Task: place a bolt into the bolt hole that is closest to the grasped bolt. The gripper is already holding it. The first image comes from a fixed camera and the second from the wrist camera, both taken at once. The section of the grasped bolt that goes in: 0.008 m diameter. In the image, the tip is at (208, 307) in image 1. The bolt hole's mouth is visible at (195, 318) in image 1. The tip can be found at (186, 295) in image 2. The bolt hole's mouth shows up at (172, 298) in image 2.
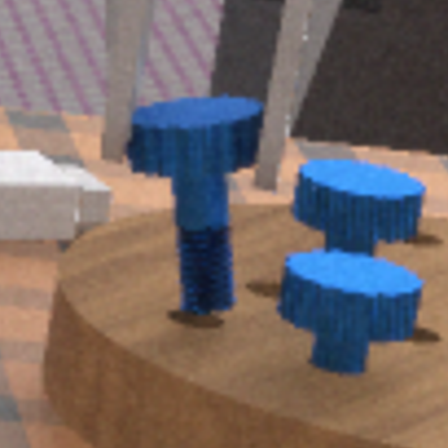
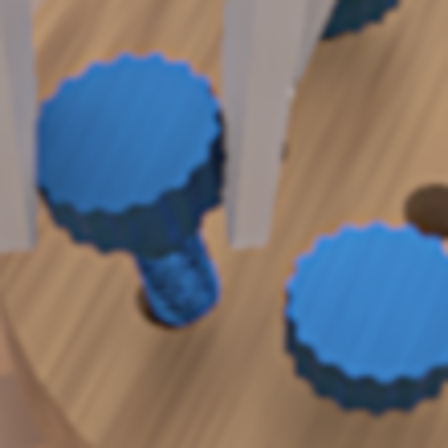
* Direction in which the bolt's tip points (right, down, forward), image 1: [0.09, 0.95, 0.29]
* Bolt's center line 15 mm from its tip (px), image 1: (200, 202)
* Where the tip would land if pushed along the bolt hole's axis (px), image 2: (186, 308)
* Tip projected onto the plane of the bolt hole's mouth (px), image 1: (205, 323)
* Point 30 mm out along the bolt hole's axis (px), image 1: (229, 112)
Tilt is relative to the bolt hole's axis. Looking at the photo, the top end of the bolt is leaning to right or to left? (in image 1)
left
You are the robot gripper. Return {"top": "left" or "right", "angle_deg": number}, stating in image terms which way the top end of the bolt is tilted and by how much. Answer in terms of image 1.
{"top": "left", "angle_deg": 13}
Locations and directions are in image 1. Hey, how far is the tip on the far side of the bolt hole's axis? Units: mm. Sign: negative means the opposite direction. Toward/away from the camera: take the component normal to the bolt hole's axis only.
-1.4
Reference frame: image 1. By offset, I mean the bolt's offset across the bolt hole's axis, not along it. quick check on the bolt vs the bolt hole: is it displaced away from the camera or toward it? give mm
toward the camera, 1.4 mm
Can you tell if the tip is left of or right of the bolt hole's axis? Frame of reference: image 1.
Right
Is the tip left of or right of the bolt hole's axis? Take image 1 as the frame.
Right
